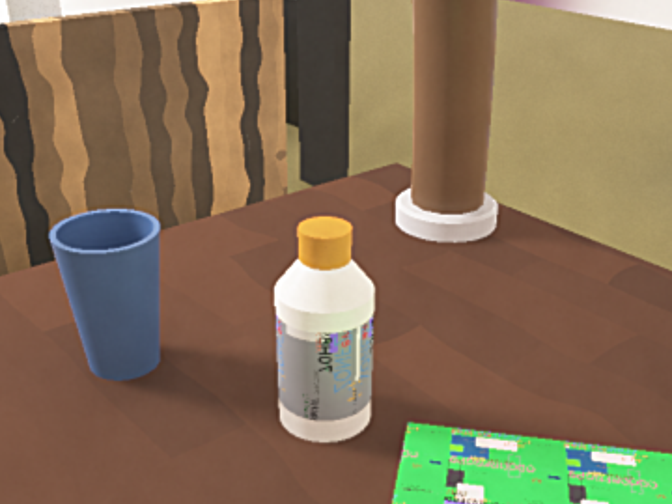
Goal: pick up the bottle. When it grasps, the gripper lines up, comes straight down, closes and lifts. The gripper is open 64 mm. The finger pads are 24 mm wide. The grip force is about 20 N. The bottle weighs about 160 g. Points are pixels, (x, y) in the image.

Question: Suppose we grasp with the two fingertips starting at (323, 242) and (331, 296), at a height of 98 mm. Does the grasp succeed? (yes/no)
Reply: yes
